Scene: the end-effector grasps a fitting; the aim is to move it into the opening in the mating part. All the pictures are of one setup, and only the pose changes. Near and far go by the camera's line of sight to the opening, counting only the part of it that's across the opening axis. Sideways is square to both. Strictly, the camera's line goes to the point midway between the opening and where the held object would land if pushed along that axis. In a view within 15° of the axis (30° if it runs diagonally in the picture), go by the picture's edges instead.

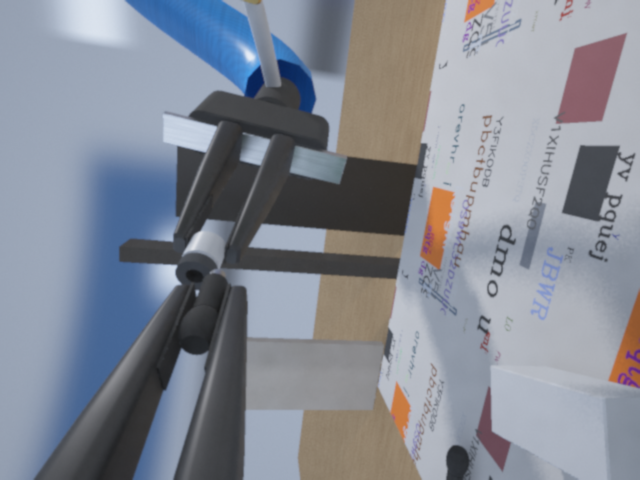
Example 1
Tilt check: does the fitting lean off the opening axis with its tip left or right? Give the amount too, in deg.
Left, 2°
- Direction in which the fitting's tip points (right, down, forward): [-0.03, -0.53, 0.85]

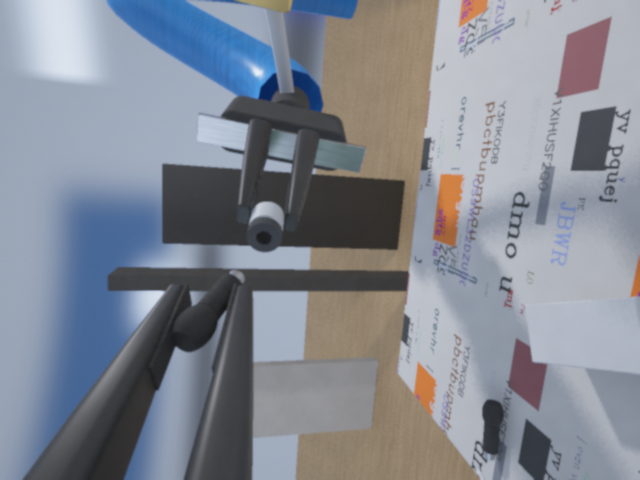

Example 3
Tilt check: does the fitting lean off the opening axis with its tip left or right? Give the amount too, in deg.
Right, 19°
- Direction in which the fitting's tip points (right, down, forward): [0.30, -0.49, 0.82]

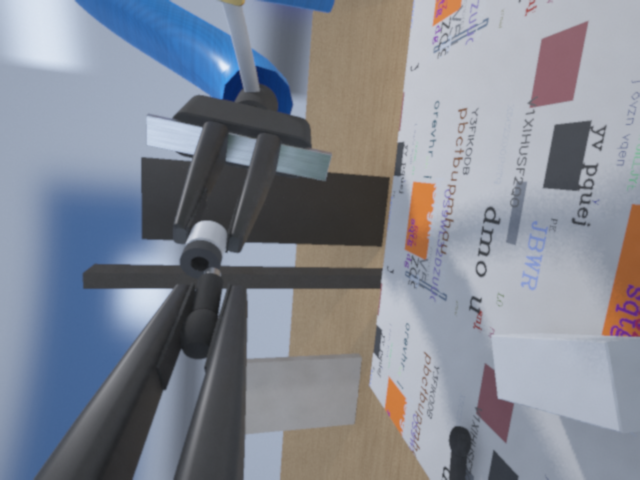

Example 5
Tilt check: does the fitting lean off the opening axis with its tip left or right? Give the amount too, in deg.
Left, 4°
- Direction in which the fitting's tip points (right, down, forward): [-0.09, -0.61, 0.78]

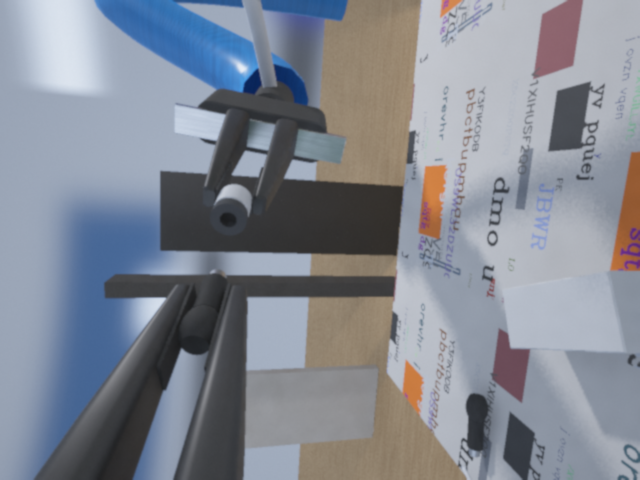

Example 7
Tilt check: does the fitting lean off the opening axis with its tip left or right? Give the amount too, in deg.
0°
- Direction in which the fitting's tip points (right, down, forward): [-0.03, -0.53, 0.85]

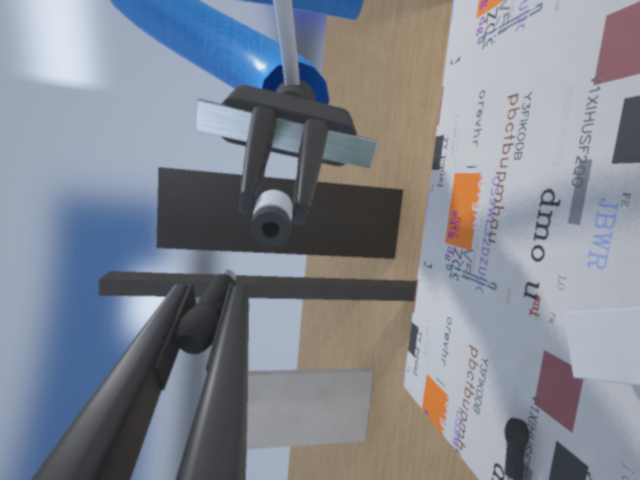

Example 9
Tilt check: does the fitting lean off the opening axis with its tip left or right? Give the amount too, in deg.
Right, 9°
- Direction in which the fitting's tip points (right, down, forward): [0.13, -0.52, 0.84]

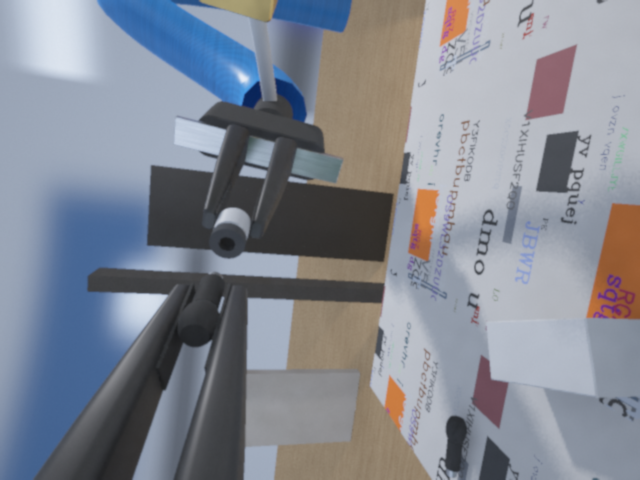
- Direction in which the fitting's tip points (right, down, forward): [-0.08, -0.40, 0.91]

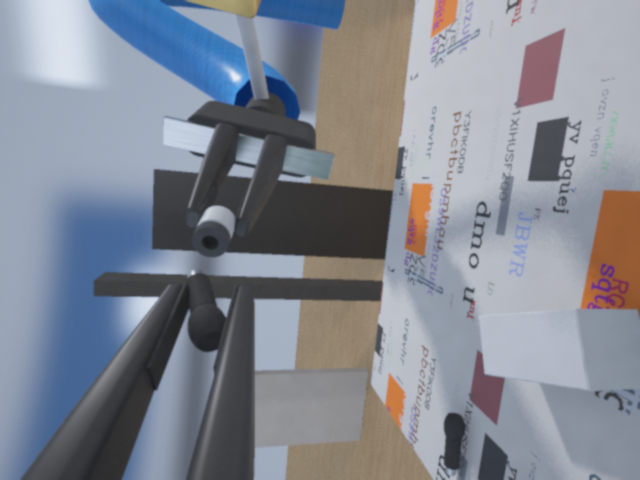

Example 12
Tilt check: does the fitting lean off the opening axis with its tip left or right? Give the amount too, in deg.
Left, 20°
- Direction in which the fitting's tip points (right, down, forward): [-0.39, -0.51, 0.77]

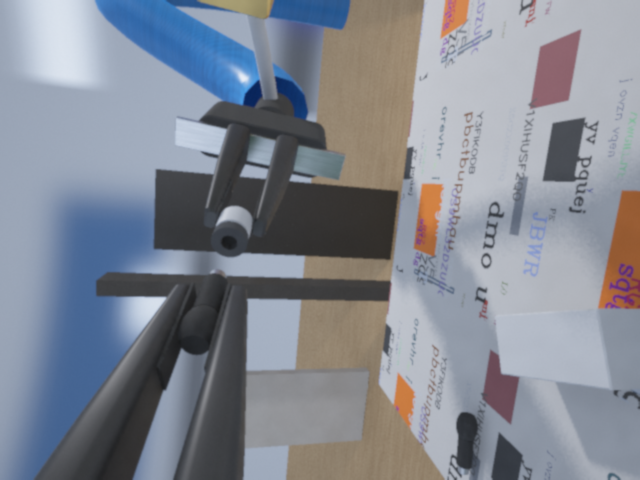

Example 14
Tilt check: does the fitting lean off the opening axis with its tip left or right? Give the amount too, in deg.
0°
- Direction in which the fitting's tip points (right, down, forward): [-0.03, -0.53, 0.85]
